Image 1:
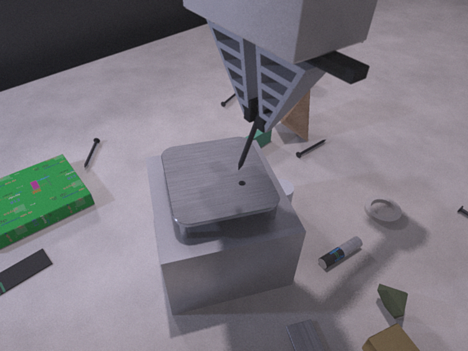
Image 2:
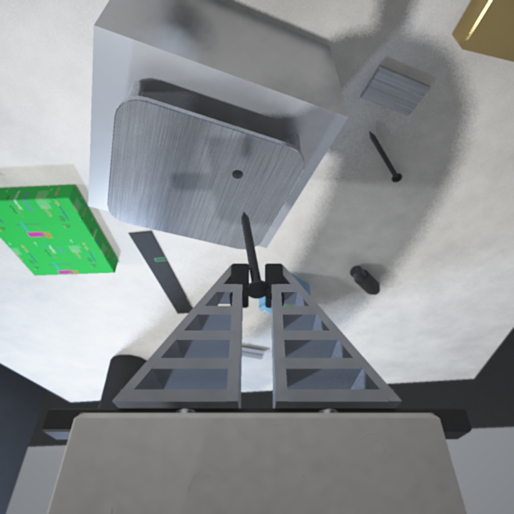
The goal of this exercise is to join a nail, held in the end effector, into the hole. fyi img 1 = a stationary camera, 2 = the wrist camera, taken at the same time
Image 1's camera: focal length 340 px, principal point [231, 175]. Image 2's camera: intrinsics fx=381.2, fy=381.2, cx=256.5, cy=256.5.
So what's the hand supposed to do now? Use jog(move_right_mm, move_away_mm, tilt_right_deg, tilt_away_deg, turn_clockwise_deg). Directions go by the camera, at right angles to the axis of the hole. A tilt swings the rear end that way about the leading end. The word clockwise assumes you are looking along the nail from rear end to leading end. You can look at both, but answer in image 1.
jog(2.9, 6.3, -15, -3, 0)
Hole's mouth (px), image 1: [242, 183]
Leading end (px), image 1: [238, 170]
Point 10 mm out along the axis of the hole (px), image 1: [242, 172]
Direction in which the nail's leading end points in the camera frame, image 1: [-0.27, 0.73, 0.63]
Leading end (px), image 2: [243, 212]
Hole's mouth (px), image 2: [237, 174]
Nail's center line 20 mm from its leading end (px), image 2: [248, 238]
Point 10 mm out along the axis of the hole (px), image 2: [236, 189]
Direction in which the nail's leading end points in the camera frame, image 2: [-0.12, -0.62, 0.77]
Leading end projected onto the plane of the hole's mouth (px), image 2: [244, 184]
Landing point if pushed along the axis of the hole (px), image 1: [237, 189]
